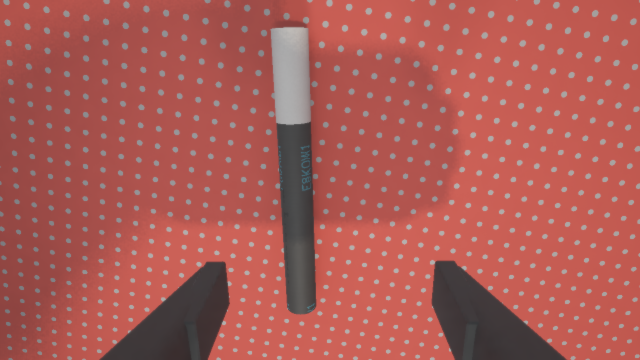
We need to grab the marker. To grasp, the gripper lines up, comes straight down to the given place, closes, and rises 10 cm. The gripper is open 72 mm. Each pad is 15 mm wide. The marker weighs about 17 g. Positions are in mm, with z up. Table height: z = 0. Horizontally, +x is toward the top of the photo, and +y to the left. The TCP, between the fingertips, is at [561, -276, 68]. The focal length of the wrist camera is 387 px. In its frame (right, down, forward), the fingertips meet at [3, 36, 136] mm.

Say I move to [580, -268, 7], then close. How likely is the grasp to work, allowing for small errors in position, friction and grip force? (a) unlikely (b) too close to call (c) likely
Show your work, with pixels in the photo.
Open fingertips: [240, 181] and [388, 180]
Their height above the table: 7 mm
Way in: clear.
The fingers overlap it by 9 mm from their tips.
Width at the pads: 15 mm
Once gripped, the pads press on it head-on.
Weight: about 17 g
Center of mass: [296, 182], 1 mm horizontally from the middle of where it's gripped
The pads can hold that.
Answer: c

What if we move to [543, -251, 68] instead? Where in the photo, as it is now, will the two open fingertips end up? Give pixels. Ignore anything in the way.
[164, 326] and [359, 326]

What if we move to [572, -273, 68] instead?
[218, 256] and [428, 255]

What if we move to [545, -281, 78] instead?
[240, 339] and [451, 339]

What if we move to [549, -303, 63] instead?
[305, 304] and [498, 304]
